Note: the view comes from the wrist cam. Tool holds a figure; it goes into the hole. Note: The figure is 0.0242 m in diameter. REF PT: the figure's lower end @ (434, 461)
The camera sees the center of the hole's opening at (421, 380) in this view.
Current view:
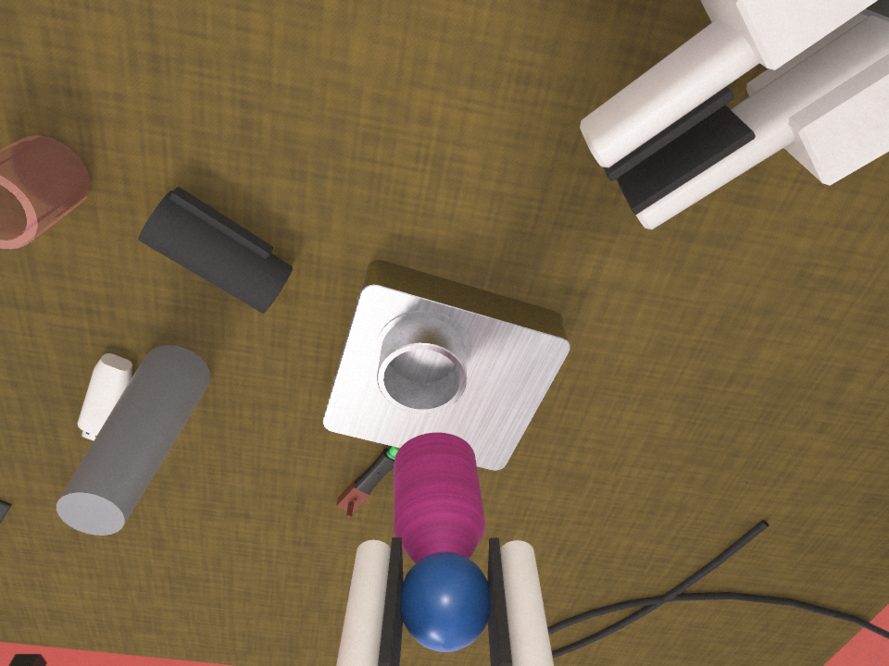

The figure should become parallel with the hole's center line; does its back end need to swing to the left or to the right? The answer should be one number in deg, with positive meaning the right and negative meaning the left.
-4.1
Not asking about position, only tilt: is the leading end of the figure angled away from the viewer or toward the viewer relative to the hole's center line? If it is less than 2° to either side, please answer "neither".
neither
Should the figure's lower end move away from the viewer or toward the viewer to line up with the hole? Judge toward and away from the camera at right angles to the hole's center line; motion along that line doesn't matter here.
Toward
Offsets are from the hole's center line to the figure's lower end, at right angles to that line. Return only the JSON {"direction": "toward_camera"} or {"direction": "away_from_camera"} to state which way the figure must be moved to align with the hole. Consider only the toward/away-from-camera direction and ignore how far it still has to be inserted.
{"direction": "toward_camera"}
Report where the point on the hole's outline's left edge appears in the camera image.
(383, 379)
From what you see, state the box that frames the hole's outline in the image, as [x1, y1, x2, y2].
[383, 349, 460, 409]
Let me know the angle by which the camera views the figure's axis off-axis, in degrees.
45.9°
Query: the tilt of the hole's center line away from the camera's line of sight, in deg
38.7°
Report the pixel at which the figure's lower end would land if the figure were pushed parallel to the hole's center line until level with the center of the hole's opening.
(436, 405)
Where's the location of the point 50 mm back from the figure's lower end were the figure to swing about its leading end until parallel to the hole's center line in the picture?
(431, 622)
